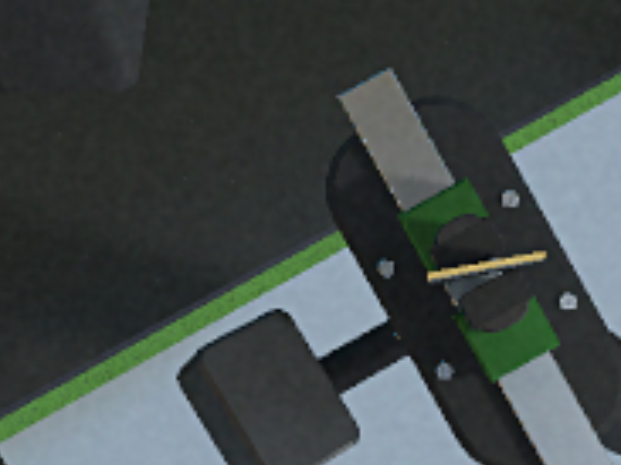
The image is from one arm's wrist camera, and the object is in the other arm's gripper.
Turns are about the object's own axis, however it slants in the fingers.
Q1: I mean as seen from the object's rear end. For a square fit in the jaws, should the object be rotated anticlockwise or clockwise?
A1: clockwise
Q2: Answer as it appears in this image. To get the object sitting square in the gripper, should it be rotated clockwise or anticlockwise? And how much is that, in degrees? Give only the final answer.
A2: anticlockwise, 19 degrees
